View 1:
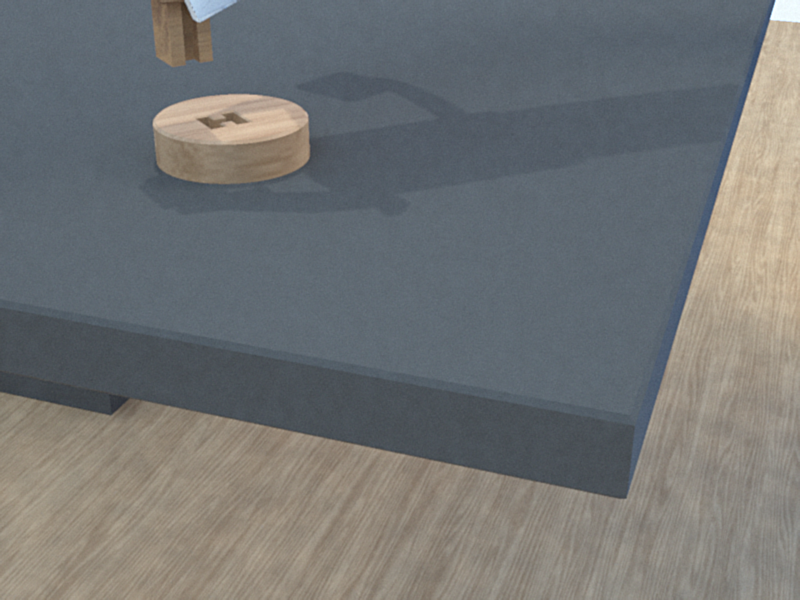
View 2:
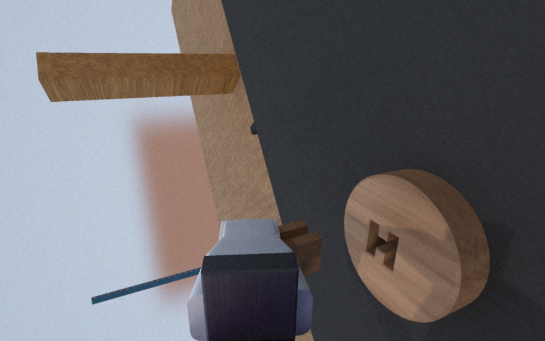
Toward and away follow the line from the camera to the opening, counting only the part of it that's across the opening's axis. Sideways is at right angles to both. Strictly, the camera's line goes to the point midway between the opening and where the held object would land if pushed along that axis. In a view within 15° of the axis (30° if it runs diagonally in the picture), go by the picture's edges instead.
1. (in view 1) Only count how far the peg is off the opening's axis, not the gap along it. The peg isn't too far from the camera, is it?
No, it isn't.
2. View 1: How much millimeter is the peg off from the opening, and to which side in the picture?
14 mm to the left
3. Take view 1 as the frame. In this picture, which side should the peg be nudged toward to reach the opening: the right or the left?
It should be nudged toward the right.
